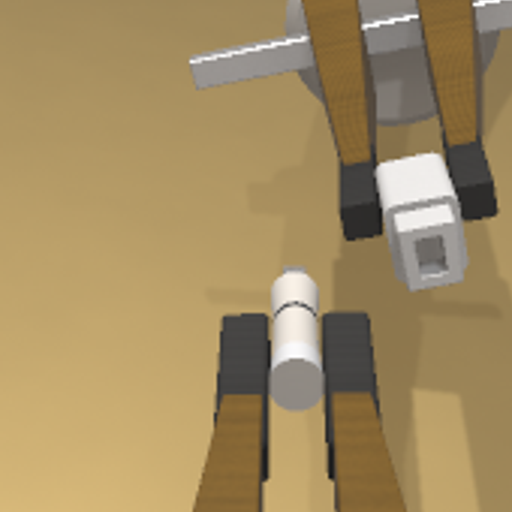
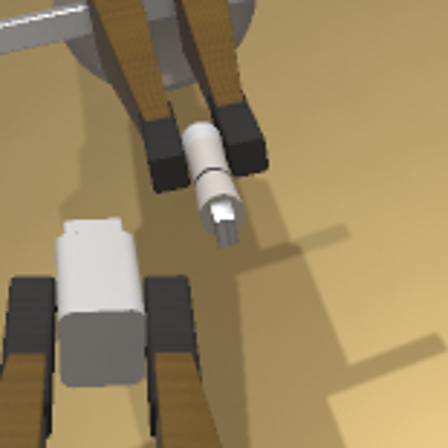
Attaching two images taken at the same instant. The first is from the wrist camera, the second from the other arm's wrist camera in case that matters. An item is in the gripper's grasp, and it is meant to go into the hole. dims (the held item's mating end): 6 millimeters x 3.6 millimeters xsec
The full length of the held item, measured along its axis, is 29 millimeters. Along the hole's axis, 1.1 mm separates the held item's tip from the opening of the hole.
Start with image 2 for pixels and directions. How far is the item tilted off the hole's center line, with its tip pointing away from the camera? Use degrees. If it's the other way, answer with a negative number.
0
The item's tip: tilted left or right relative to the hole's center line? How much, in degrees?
0°
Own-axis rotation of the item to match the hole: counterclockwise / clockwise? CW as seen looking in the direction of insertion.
Counterclockwise
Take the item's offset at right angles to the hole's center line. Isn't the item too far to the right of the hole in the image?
Yes
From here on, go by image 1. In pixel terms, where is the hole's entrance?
[431, 257]
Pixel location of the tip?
[294, 281]
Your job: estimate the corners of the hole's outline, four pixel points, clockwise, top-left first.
[414, 241], [441, 235], [447, 272], [420, 277]
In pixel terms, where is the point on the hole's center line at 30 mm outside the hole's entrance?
[460, 363]
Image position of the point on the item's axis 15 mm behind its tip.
[295, 331]
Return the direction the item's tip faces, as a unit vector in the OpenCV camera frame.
[0.01, -0.46, 0.89]
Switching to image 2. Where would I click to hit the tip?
[227, 232]
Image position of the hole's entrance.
[92, 247]
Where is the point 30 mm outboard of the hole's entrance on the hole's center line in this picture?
[84, 150]
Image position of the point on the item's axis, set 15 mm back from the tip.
[212, 182]
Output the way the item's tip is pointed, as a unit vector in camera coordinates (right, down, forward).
[0.05, 0.56, -0.83]
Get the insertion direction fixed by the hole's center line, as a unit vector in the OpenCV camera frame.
[0.05, 0.56, -0.83]
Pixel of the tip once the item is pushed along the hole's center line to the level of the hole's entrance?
[228, 236]
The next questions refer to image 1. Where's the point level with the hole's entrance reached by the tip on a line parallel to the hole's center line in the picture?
[294, 277]
